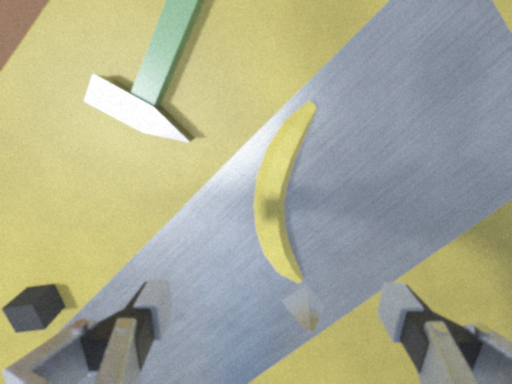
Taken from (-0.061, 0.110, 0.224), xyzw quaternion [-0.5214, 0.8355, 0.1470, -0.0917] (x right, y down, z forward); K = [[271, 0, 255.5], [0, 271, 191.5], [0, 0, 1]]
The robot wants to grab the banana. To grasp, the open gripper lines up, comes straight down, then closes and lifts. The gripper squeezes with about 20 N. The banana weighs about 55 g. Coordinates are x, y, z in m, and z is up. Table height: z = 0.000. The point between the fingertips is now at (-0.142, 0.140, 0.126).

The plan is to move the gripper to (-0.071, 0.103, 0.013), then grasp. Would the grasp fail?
Yes

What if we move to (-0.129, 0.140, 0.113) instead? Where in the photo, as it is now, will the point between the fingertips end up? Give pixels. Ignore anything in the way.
(262, 259)

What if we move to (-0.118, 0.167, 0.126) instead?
(196, 279)

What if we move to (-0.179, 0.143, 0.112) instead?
(297, 330)

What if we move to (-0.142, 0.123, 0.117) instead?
(306, 271)
